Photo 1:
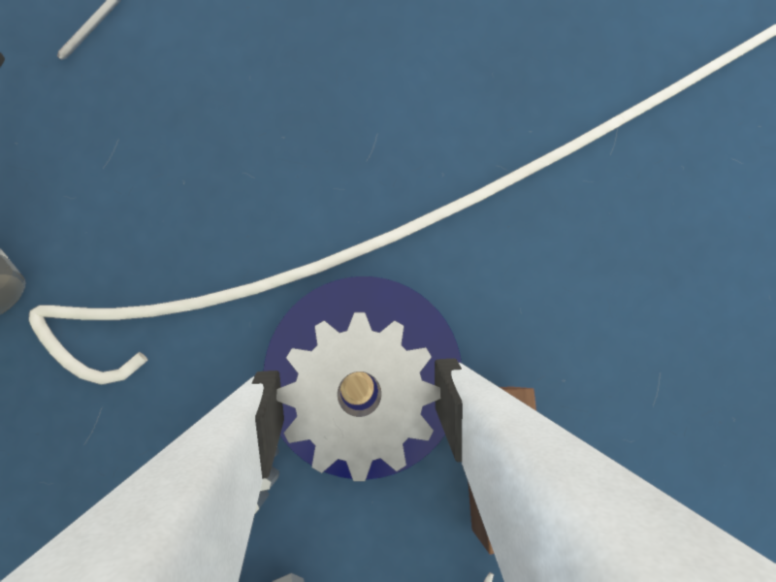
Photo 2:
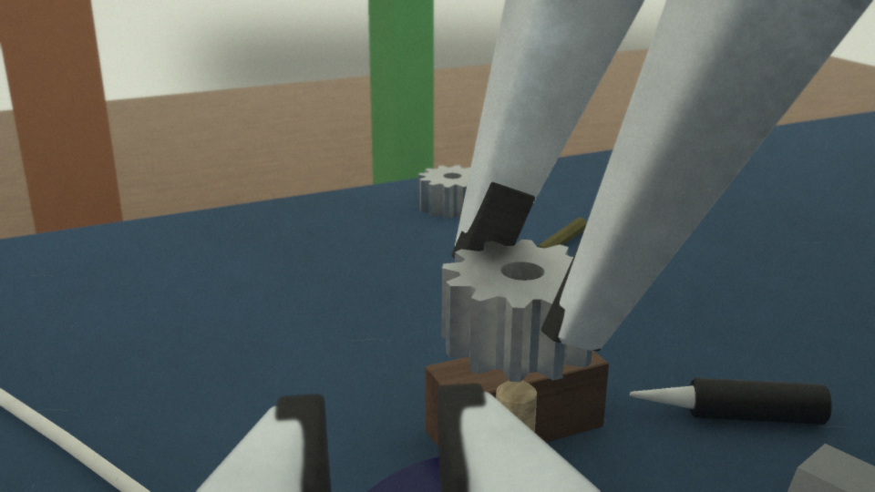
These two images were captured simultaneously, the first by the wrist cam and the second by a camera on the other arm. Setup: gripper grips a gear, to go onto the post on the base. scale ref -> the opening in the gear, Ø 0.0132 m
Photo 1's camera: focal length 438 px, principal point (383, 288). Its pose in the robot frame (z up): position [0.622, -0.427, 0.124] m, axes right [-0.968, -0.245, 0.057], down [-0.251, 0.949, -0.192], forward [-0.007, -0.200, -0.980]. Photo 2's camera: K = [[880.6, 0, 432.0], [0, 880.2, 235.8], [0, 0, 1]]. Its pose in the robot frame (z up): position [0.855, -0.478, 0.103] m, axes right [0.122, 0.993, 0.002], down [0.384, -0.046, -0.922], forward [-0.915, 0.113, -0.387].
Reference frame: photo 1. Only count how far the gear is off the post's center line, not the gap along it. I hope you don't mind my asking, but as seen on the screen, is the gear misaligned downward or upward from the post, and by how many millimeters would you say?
Downward, 0.7 mm
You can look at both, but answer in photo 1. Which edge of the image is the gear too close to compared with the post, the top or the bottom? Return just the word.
bottom
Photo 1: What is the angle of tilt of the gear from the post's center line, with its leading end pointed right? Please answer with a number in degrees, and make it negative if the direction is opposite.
0
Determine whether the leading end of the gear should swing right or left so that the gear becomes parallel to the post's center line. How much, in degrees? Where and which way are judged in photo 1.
0°
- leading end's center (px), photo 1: (359, 391)
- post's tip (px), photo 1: (356, 387)
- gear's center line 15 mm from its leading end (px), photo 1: (359, 392)
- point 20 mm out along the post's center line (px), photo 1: (356, 389)
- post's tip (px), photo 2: (516, 387)
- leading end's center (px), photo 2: (519, 340)
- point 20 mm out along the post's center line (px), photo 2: (519, 331)
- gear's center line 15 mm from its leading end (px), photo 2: (521, 297)
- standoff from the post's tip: 16.3 mm
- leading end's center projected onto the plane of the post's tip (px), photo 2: (517, 385)
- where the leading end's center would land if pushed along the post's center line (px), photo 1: (359, 389)
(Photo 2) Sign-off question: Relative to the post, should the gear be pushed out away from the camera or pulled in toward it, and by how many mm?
In toward the camera, 1.1 mm
